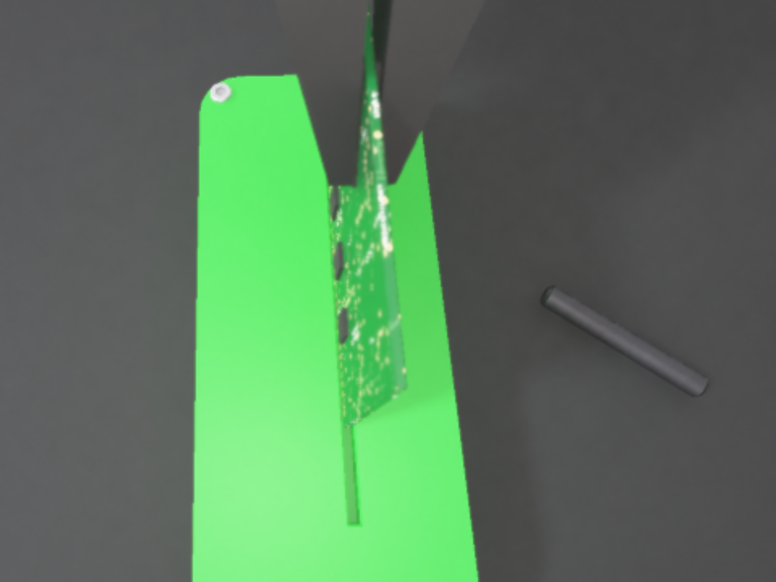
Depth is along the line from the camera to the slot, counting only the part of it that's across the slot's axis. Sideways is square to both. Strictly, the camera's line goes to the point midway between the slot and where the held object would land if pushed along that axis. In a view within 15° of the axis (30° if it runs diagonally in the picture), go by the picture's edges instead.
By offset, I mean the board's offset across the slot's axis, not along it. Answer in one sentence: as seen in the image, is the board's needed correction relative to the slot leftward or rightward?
Its needed correction is rightward.
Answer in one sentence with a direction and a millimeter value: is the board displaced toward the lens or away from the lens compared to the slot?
It is displaced 17.0 mm away from the lens.
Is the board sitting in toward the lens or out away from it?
out
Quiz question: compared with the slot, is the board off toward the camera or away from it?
Away from it
